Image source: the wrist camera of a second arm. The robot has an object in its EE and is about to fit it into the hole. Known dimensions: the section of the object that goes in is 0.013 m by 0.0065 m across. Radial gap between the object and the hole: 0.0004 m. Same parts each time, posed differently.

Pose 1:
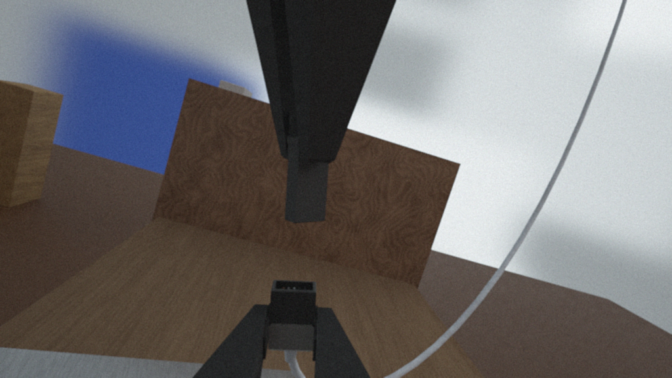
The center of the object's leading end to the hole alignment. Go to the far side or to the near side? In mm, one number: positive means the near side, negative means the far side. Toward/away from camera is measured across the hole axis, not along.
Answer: -0.3
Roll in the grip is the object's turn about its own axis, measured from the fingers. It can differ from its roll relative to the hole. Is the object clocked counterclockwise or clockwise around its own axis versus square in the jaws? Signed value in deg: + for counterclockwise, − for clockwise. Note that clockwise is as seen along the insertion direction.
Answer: +8
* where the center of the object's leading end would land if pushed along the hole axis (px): (301, 286)

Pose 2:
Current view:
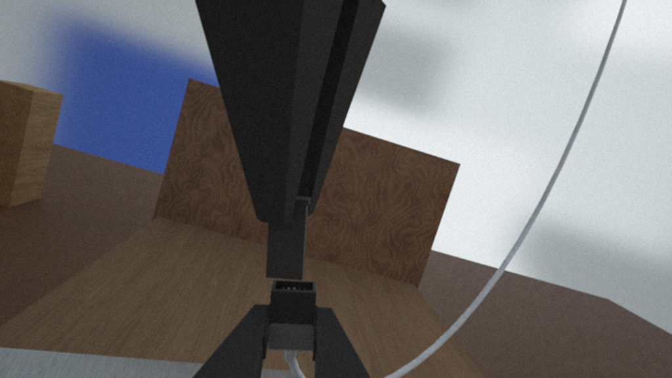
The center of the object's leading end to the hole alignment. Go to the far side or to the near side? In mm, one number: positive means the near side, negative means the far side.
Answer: -0.1
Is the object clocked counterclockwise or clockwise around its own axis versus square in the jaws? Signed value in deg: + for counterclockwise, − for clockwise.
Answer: +21
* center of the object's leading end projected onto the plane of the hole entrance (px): (284, 285)

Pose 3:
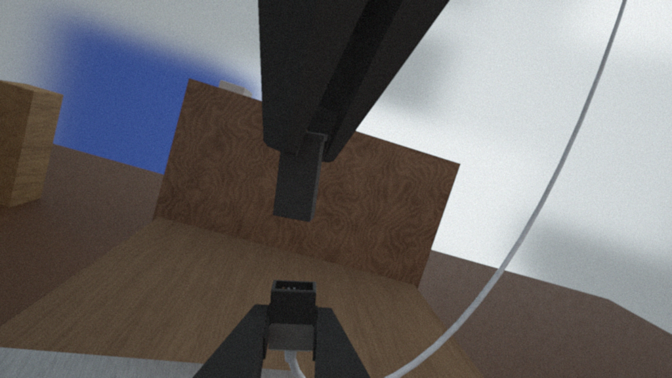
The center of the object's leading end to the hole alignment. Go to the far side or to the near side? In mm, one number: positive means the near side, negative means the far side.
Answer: -5.4
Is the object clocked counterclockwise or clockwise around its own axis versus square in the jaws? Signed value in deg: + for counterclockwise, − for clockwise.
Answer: +31
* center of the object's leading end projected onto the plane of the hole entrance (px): (289, 291)

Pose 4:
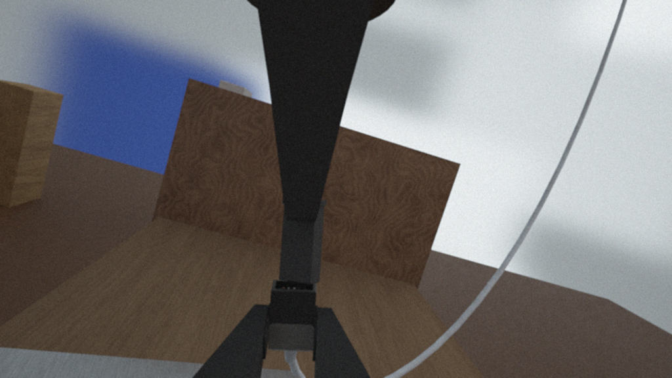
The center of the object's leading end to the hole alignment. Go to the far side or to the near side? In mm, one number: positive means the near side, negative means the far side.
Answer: -4.5
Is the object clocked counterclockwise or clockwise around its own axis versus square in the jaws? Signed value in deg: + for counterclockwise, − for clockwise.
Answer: -30
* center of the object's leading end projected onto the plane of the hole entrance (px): (298, 290)

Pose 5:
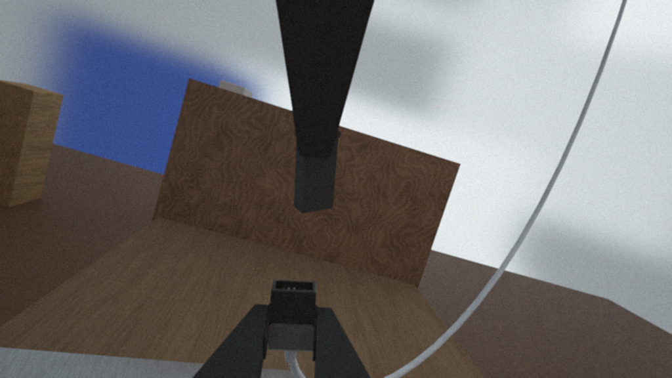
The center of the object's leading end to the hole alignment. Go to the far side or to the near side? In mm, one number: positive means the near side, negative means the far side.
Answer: +5.9
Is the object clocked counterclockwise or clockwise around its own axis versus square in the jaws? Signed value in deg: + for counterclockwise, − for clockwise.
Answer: +29
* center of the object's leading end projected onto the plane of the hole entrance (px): (309, 279)

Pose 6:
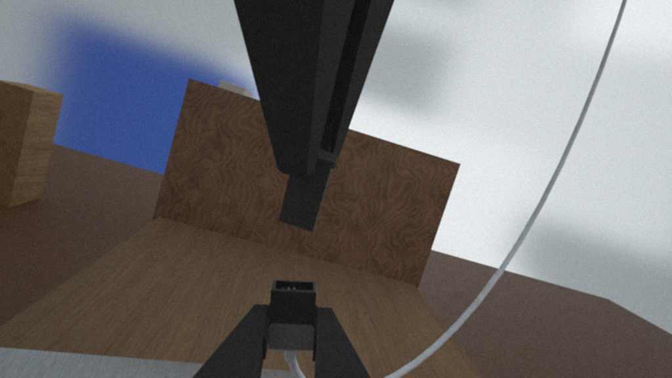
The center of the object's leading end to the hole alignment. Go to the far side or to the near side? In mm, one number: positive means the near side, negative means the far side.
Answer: +4.6
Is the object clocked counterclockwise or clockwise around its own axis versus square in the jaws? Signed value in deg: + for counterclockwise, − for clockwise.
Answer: +18
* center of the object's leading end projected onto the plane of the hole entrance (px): (294, 280)
